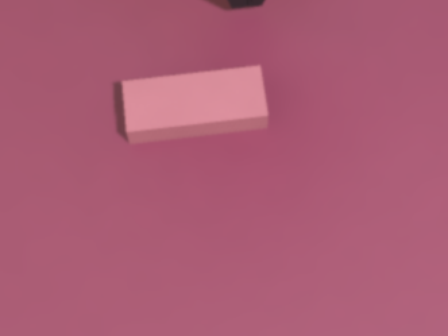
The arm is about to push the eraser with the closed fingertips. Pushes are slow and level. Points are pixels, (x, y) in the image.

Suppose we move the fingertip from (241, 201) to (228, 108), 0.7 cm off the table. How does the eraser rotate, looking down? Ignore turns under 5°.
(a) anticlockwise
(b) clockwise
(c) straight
a
